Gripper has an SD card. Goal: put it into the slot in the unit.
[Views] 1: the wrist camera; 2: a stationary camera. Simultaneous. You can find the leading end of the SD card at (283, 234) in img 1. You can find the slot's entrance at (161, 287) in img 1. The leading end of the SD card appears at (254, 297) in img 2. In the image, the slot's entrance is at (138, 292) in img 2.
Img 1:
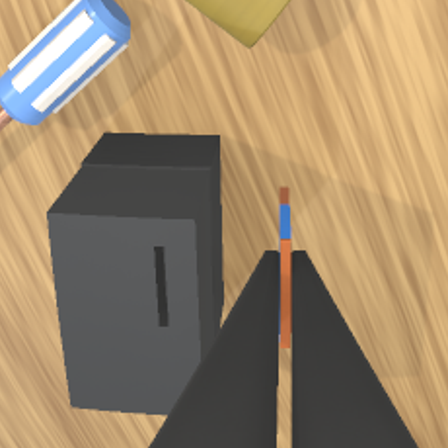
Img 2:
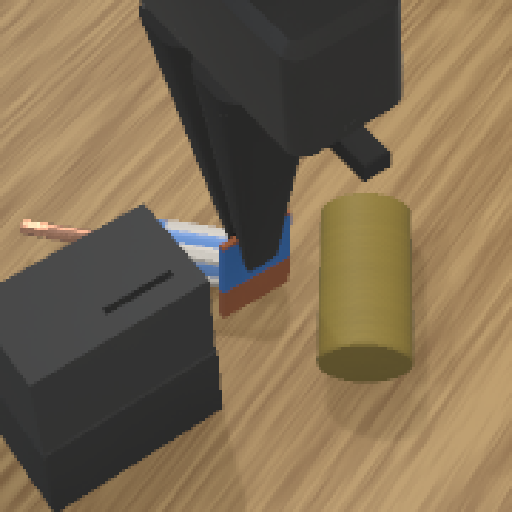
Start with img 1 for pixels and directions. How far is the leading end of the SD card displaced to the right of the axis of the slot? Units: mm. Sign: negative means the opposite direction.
27
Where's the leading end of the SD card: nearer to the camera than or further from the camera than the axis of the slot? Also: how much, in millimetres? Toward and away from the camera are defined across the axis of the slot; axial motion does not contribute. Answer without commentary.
nearer, 28 mm
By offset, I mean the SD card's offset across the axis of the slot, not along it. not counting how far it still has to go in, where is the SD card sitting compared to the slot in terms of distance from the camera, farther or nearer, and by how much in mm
nearer, 28 mm
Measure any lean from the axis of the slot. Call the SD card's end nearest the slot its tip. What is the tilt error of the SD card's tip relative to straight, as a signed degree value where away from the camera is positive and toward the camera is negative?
+3°
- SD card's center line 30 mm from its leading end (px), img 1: (285, 292)
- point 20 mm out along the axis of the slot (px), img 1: (148, 327)
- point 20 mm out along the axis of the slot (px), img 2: (133, 251)
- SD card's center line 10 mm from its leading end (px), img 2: (254, 276)
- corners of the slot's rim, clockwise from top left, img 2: (102, 309), (169, 270), (174, 275), (106, 314)
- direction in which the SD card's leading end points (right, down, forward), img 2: [-0.04, 0.78, 0.62]
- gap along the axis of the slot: 13 mm
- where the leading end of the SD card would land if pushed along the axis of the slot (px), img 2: (256, 323)
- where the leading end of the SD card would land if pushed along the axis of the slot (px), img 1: (284, 212)
